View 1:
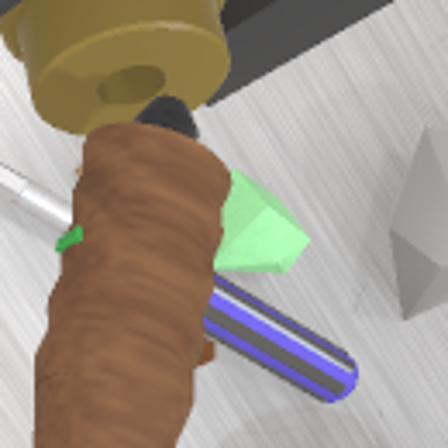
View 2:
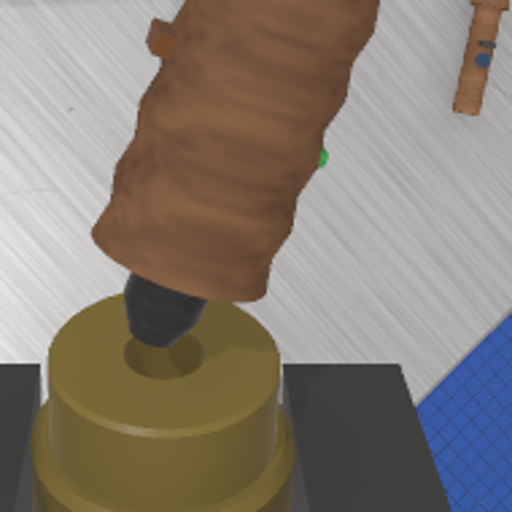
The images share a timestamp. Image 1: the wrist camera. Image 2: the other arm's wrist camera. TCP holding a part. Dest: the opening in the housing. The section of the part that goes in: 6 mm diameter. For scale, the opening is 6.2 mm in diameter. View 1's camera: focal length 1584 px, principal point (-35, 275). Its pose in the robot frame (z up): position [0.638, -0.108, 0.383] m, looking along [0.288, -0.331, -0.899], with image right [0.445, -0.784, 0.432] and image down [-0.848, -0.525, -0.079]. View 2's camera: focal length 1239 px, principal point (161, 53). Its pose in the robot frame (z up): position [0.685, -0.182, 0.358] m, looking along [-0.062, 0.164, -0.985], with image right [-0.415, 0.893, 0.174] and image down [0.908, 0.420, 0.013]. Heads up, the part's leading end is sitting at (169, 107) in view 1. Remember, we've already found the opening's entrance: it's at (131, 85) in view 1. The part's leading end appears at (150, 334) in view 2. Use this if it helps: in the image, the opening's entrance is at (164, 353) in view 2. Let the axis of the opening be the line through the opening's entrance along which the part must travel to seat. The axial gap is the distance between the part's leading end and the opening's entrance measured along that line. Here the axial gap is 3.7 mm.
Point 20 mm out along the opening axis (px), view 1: (180, 287)
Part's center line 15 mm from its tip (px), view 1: (139, 254)
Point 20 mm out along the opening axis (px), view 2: (167, 118)
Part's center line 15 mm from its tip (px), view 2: (222, 150)
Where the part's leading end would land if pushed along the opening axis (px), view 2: (149, 375)
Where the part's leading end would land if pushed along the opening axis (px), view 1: (160, 72)
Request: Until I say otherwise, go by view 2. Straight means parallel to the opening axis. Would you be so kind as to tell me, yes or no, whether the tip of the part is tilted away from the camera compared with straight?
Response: No
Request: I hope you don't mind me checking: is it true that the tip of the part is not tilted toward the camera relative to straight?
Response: No
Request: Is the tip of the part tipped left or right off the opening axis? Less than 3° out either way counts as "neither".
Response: Left
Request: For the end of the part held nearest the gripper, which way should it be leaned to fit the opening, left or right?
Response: left
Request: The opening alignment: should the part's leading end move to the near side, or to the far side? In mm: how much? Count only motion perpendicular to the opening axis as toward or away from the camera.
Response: 2.7 mm to the far side
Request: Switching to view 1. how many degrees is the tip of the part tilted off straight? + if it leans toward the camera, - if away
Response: -8°
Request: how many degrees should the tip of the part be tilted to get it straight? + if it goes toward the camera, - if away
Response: +8°
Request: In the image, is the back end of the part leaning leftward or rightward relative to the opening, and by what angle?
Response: Leftward, 20°
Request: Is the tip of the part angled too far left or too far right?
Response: Too far right
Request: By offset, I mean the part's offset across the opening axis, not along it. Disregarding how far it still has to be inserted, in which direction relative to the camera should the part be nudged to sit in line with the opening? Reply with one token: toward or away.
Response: away
